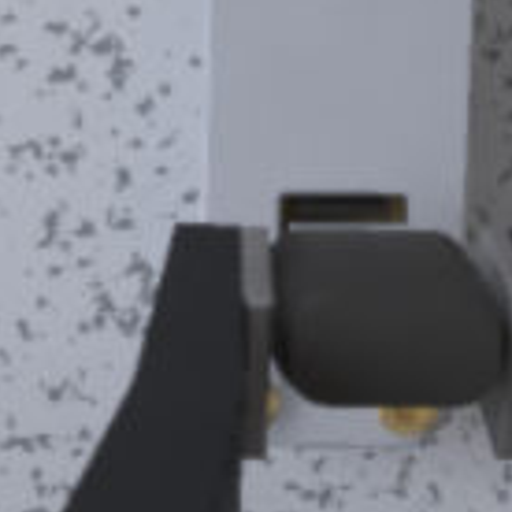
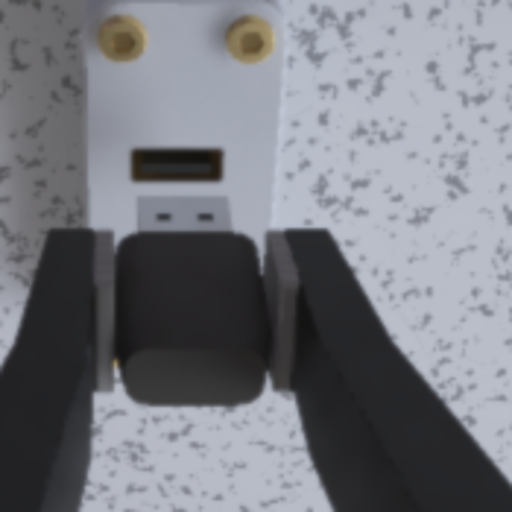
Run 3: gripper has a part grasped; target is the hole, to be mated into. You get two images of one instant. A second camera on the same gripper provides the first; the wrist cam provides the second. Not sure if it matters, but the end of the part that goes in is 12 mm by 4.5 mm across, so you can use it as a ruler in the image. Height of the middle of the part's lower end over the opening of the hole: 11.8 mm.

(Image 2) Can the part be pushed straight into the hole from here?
Yes. It's lined up and straight, so slide it straight in.
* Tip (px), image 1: (351, 247)
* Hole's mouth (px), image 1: (342, 220)
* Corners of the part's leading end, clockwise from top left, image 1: (288, 222), (415, 224), (412, 271), (286, 269)
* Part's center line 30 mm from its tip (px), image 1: (388, 337)
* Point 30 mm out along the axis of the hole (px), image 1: (372, 296)
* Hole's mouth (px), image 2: (177, 165)
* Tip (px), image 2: (182, 209)
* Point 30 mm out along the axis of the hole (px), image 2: (188, 289)
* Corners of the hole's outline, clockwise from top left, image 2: (131, 148), (223, 149), (221, 181), (131, 181)
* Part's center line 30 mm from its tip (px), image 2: (193, 350)
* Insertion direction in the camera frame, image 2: [0.00, -0.55, 0.83]
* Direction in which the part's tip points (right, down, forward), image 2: [0.01, -0.55, 0.83]
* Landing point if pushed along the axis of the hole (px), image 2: (178, 164)
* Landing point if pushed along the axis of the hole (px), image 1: (340, 220)
